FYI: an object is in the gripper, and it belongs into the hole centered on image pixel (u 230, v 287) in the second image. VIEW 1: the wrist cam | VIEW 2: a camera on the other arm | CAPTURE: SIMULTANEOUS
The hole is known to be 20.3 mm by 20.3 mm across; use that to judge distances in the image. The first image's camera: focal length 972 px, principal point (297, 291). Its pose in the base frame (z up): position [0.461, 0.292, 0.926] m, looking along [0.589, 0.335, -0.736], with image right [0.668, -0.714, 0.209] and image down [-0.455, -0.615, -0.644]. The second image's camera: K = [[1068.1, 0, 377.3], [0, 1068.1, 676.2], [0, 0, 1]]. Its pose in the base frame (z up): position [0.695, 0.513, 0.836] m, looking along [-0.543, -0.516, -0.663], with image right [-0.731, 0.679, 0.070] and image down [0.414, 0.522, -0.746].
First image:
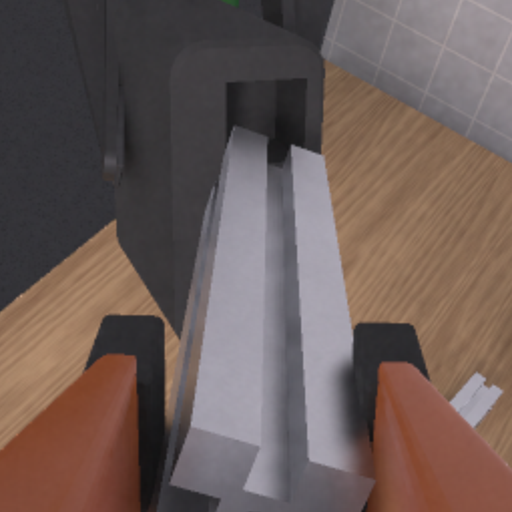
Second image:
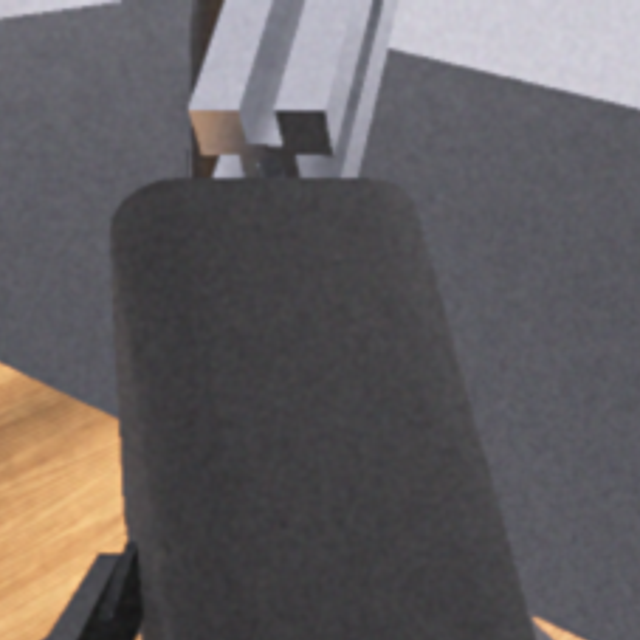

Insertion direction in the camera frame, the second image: [0.20, 0.92, -0.34]
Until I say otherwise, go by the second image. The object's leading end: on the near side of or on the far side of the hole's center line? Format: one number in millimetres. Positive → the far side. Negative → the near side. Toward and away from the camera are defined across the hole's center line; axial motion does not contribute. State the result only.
8
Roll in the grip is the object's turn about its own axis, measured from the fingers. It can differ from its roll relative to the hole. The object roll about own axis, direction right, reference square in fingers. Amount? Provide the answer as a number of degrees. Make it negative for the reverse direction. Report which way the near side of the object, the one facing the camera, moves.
-17
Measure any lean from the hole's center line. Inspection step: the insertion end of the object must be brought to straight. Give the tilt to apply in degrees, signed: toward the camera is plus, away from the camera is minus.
-5°
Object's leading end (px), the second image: (270, 170)
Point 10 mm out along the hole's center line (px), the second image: (219, 229)
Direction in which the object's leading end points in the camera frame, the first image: [-0.02, -0.41, 0.91]
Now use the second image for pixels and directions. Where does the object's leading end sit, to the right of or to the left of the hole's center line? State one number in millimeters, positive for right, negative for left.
9
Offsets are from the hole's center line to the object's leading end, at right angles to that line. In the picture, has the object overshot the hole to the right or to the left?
It has overshot to the right.
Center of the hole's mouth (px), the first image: (266, 122)
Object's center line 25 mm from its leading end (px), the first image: (262, 224)
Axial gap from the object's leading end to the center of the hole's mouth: 27 mm
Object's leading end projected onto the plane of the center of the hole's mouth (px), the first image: (224, 149)
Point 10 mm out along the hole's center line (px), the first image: (281, 133)
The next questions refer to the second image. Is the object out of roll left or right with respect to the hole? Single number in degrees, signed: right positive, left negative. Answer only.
-18
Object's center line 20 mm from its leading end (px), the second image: (296, 80)
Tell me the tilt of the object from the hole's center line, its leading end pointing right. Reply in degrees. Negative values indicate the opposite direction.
-20
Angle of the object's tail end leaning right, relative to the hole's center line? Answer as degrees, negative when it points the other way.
20
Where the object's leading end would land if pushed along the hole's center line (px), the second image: (302, 315)
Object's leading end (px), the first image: (263, 183)
